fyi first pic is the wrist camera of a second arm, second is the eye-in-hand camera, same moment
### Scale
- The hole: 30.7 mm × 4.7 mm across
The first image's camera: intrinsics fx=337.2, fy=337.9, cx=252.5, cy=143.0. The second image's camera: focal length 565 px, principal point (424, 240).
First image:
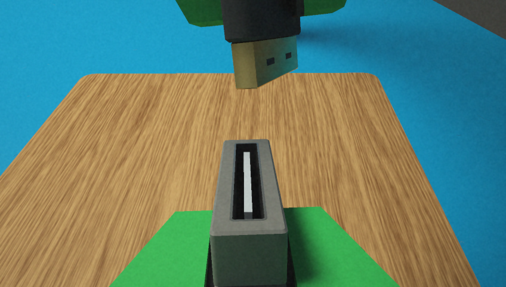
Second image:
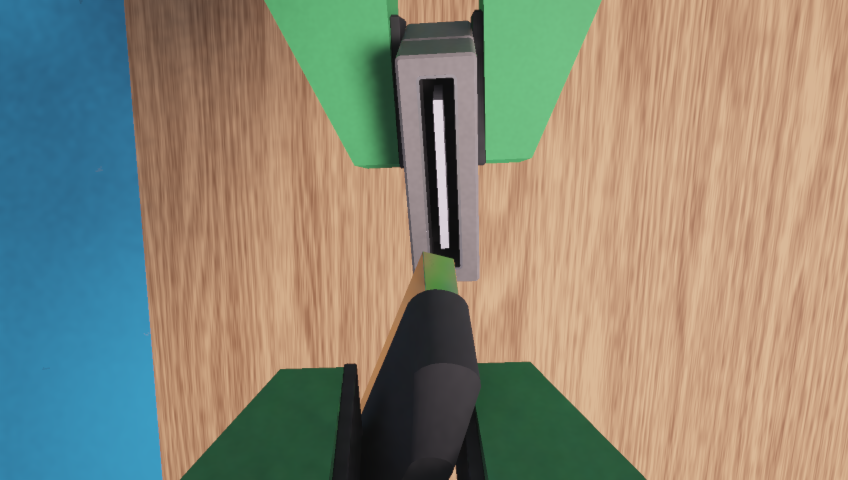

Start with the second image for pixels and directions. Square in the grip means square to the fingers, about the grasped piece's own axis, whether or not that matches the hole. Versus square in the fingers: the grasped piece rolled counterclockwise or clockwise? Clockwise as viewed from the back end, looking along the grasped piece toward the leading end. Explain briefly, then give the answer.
Across its leading end, its midline runs from (388, 333) to (416, 339)
Square in the fingers, that would run from (387, 336) to (417, 336)
So it's rolled about 19° clockwise
=> Clockwise
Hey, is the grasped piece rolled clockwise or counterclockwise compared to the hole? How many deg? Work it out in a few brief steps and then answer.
Across its leading end, its midline runs from (388, 333) to (416, 339)
Matched to the hole, that would run from (387, 337) to (417, 335)
So it's rolled about 22° clockwise
=> Clockwise, 22°
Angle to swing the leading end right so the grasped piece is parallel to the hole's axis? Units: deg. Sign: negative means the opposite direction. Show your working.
Leading end at (402, 336)
20 mm back along its center line: (404, 461)
If it were straight, that would be at (390, 455)
The difference has a component of 15.2 px right
At about 8.9 px/mm, that's 15.2 / 8.9 = 1.7 mm
Its back end leans asin(1.7 / 20) = 5° that way, so its leading end points left
=> 5
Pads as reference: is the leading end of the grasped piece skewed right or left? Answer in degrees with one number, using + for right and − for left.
0
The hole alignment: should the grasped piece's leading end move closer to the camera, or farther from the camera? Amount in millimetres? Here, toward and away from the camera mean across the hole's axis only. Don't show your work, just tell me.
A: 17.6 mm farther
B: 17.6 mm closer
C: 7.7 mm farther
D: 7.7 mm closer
B
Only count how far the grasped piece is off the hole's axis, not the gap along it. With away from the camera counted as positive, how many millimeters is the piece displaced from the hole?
17.6 mm
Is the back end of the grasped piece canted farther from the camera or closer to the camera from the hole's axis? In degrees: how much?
Farther, 3°
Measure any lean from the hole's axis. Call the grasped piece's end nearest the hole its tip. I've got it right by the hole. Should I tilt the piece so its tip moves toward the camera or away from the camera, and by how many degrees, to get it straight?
Tip away from the camera, 3°
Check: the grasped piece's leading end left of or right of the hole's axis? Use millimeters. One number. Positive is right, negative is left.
-3.9
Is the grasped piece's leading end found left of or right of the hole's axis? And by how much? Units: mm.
Left, 3.9 mm
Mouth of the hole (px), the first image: (247, 172)
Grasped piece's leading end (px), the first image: (272, 77)
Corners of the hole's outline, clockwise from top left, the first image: (236, 143), (256, 143), (264, 218), (232, 220)
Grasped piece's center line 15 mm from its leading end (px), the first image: (266, 3)
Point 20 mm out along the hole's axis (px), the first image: (244, 64)
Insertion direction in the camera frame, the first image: [0.02, 0.93, 0.36]
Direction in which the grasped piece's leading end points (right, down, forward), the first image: [0.10, 0.95, 0.30]
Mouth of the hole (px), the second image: (441, 181)
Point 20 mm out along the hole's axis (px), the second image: (439, 254)
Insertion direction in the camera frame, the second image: [0.04, -0.52, 0.85]
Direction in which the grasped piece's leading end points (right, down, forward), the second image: [-0.04, -0.57, 0.82]
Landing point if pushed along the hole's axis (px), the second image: (409, 277)
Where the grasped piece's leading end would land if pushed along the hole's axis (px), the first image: (272, 140)
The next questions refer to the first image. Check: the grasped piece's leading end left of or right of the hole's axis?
Right
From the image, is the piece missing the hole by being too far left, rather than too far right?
No
